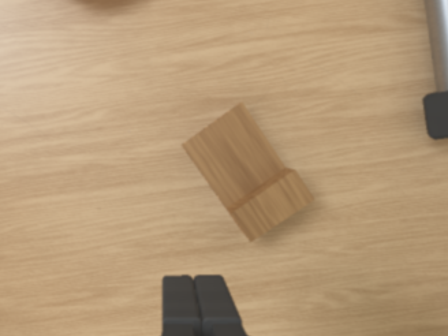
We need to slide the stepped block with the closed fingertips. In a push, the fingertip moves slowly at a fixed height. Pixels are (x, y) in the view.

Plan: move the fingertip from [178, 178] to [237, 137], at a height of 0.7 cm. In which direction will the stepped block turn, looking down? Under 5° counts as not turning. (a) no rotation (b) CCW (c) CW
c
